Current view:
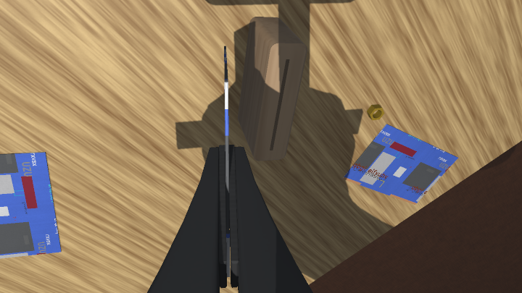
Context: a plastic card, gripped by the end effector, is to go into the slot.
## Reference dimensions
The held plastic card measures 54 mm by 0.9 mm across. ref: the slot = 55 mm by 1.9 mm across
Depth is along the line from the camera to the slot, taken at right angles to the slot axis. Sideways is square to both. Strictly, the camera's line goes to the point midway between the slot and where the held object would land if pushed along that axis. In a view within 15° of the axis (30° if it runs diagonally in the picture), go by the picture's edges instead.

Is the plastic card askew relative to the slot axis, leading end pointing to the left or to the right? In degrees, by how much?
3° right
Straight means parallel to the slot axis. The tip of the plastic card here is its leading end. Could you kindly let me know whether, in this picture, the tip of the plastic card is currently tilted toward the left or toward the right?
The tip is tilted toward the right.
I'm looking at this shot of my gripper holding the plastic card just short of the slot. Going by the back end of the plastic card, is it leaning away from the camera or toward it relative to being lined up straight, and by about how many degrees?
Toward the camera, 20°
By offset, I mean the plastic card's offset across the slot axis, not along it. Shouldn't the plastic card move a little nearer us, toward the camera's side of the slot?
No
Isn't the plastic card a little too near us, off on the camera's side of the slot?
Yes
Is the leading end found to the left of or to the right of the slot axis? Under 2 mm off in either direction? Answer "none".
left
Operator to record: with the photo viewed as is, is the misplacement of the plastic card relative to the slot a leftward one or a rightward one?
Leftward
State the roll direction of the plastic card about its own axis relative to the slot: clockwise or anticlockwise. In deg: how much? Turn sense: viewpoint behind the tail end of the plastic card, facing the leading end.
4° anticlockwise
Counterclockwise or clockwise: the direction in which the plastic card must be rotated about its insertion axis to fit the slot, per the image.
clockwise
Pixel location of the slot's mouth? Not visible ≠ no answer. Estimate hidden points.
(279, 107)
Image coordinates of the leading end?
(225, 103)
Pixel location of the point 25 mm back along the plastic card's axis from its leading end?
(225, 118)
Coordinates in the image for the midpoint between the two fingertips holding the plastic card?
(226, 158)
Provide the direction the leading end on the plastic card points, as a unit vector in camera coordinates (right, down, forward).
[-0.04, -0.23, 0.97]
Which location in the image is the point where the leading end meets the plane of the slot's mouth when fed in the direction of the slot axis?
(221, 94)
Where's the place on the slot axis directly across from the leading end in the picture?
(284, 117)
